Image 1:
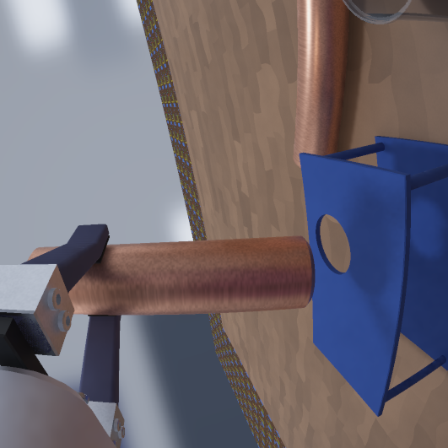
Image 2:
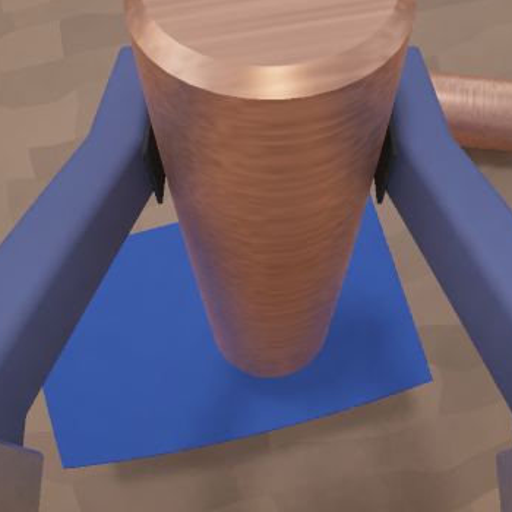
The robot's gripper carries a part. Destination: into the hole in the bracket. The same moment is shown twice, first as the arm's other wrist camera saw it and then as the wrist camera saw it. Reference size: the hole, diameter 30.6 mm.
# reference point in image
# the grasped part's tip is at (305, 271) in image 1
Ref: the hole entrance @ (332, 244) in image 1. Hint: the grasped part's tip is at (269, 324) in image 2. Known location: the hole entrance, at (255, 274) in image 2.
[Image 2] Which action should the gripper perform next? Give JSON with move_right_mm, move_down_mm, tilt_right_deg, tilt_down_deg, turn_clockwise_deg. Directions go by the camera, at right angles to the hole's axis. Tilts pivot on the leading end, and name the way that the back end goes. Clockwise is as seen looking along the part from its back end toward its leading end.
{"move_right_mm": -6.7, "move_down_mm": -16.2, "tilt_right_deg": -4, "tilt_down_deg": 17, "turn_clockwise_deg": 0}
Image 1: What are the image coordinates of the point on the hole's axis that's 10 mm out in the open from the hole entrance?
(315, 250)
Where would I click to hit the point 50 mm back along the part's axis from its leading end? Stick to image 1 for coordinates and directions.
(187, 277)
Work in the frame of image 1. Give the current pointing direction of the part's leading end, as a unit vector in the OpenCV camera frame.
[0.99, -0.05, -0.14]
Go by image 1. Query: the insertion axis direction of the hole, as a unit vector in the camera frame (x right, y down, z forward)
[0.96, -0.27, 0.06]
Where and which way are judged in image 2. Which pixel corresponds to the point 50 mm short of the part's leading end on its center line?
(269, 251)
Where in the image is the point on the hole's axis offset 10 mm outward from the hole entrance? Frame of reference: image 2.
(251, 271)
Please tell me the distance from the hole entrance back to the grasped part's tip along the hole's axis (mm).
26 mm
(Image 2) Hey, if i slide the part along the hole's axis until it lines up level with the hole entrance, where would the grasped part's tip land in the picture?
(276, 324)
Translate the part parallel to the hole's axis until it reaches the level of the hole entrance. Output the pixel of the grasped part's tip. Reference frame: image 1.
(353, 253)
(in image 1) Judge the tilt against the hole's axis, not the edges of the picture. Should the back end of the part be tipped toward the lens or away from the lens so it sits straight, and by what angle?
Toward the lens, 8°
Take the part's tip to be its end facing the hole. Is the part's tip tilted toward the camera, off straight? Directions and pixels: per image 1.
Yes.
